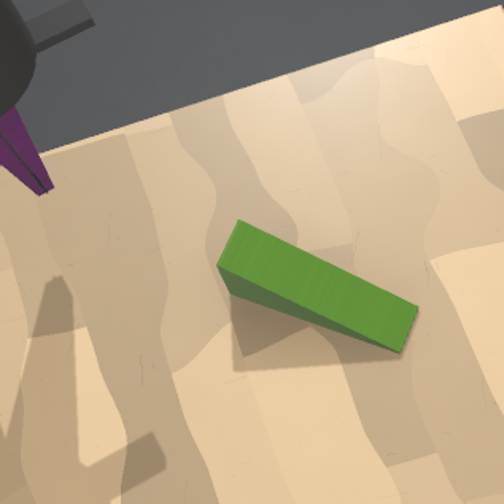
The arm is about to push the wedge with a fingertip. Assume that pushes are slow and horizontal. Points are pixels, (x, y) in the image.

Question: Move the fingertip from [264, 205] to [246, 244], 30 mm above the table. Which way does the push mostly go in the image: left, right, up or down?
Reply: down

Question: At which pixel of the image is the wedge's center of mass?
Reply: [296, 283]

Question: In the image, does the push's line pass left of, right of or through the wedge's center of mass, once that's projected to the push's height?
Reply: Left of it

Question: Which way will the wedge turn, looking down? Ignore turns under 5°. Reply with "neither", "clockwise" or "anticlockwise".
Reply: anticlockwise
